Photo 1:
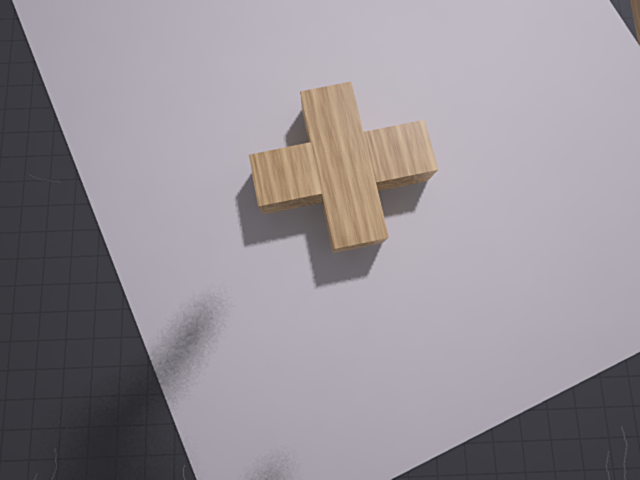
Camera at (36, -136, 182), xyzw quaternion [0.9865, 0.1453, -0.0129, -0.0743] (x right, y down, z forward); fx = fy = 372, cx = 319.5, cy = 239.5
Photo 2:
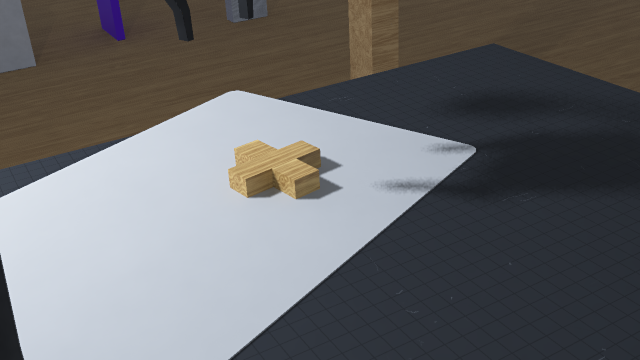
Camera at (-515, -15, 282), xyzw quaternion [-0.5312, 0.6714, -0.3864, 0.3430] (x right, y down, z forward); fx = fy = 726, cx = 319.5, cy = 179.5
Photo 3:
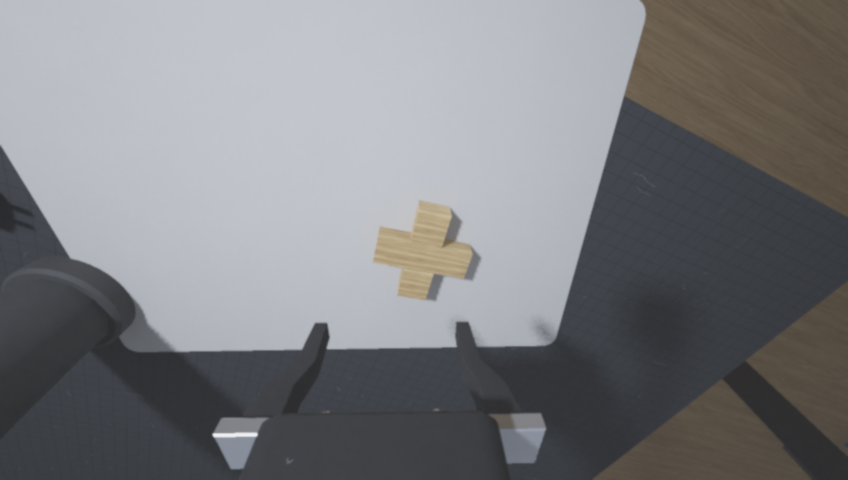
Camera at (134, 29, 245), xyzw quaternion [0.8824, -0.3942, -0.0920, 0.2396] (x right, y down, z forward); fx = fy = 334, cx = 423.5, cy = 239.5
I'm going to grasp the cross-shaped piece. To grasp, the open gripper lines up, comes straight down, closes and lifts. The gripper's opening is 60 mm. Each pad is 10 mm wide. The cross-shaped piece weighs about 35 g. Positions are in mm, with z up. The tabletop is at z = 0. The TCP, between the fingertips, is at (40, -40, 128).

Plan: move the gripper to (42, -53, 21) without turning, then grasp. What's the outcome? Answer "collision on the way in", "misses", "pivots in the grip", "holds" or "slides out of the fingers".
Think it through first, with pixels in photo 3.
Open fingertips: (375, 234) and (453, 234)
Their height above the table: 21 mm
Way in: clear.
Between the pads: nothing. They close 4 mm short of it.
Answer: misses

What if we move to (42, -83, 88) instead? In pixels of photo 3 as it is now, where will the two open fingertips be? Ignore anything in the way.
(402, 315) and (499, 314)

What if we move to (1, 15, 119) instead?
(189, 306) and (315, 305)
